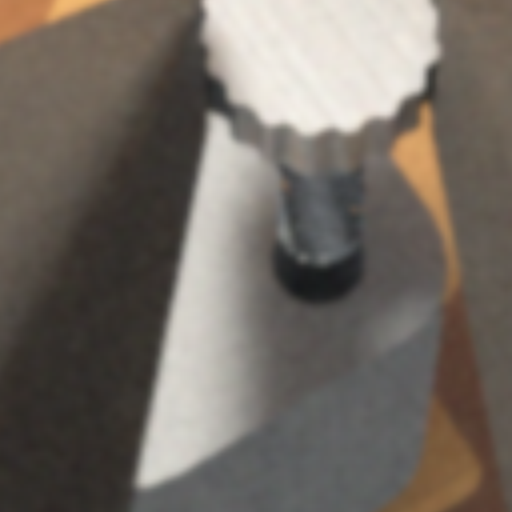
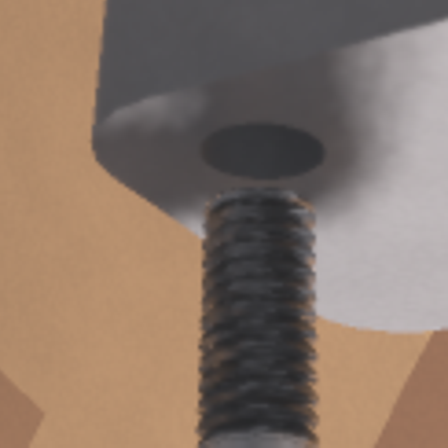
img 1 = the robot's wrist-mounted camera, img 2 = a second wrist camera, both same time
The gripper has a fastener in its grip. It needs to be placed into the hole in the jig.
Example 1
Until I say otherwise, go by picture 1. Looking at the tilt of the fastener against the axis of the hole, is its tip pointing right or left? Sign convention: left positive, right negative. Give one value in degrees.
-1

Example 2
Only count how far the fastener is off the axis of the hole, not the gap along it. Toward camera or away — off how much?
2 mm away from the camera.

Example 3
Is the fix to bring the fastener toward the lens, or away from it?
Toward the lens, 2 mm.

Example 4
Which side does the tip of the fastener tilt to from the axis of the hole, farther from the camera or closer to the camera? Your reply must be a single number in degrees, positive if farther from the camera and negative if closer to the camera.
1

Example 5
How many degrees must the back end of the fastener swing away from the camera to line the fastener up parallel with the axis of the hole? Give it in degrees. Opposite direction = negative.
1

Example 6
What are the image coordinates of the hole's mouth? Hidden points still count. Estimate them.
(318, 259)

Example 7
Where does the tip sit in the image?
(320, 224)

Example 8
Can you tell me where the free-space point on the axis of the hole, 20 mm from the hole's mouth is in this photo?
(322, 145)

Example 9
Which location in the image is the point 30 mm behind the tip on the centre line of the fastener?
(320, 45)

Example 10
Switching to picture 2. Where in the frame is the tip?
(259, 209)

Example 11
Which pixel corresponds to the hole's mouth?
(262, 152)

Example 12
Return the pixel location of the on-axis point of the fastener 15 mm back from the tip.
(257, 442)

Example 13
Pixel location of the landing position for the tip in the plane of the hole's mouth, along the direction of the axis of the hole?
(260, 162)

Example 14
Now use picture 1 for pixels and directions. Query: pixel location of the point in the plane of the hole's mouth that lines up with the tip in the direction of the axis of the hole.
(319, 242)
